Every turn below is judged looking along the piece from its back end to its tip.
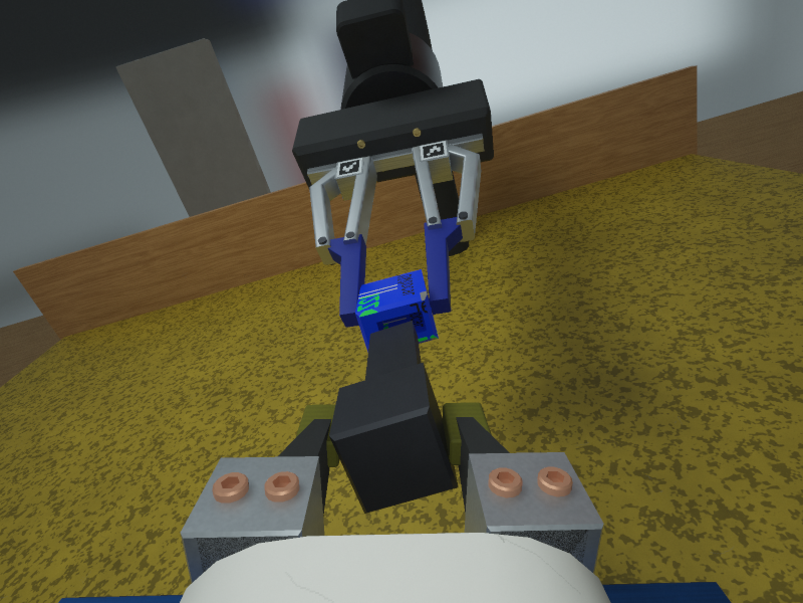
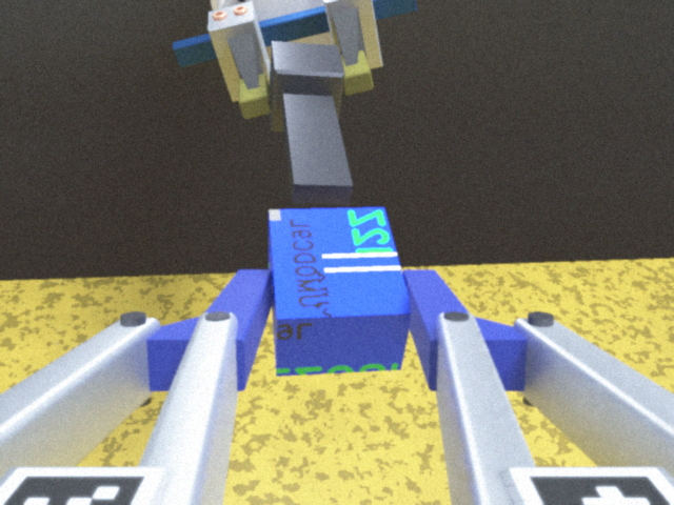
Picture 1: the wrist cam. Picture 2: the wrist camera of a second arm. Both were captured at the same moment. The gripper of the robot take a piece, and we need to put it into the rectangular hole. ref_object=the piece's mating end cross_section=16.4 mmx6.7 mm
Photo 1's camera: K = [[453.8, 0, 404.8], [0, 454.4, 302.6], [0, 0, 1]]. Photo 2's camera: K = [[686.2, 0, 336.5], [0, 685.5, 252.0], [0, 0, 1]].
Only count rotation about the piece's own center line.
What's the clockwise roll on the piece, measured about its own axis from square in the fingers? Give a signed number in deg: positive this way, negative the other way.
-18
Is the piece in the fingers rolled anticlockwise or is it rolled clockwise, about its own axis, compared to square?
anticlockwise
